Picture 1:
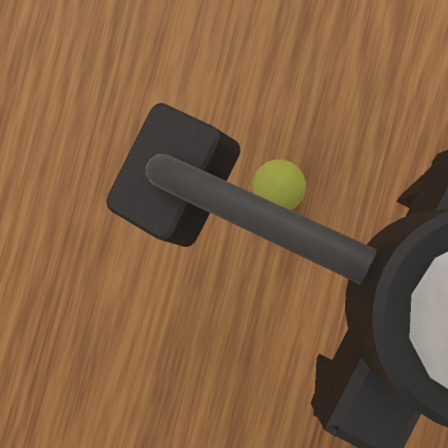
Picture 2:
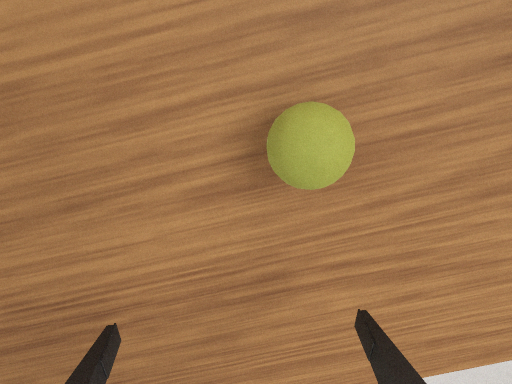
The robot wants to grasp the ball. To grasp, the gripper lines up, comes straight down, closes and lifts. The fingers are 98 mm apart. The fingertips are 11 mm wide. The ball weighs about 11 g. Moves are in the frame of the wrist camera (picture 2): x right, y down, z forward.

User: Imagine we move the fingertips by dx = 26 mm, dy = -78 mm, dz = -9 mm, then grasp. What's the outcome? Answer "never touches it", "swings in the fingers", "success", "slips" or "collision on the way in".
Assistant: success

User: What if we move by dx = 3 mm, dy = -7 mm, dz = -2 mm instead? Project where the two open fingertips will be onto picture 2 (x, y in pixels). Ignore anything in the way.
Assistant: (125, 316) and (365, 303)

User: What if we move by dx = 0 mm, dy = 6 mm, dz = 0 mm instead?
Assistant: (117, 345) and (355, 330)
